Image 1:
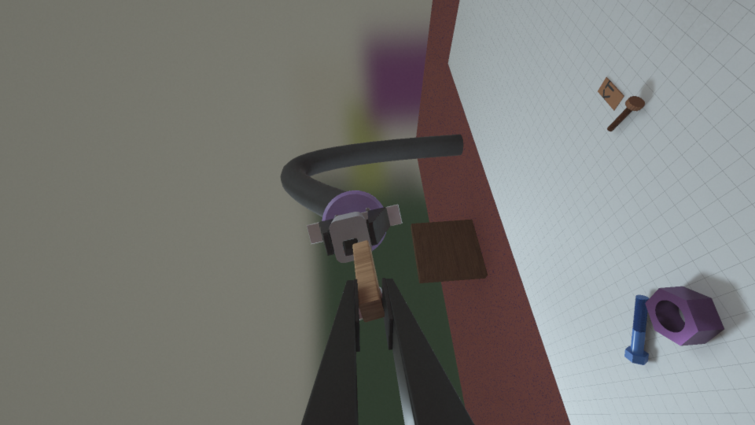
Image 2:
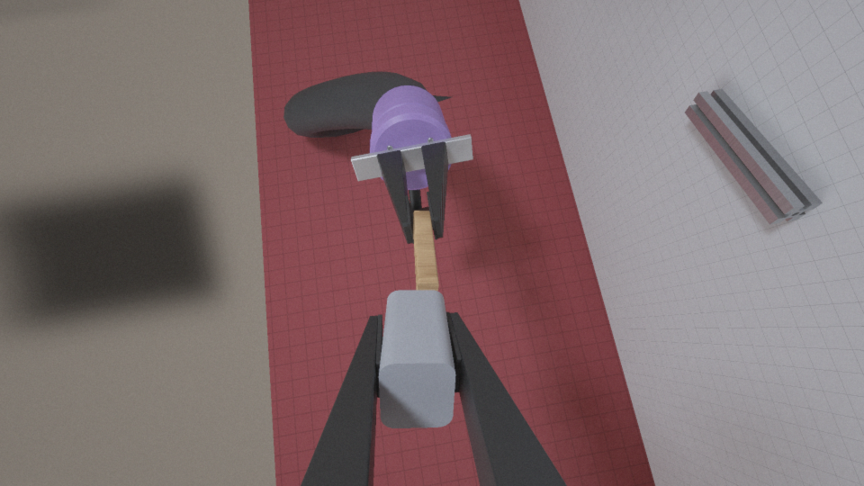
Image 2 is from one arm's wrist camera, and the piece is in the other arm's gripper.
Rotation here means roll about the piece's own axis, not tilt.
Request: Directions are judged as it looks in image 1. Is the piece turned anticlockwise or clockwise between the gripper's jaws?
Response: anticlockwise
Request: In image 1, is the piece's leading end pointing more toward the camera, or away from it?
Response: away
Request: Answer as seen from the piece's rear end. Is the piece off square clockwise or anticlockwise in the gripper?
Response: anticlockwise
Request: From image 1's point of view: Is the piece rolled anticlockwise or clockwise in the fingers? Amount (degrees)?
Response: anticlockwise, 14.6°
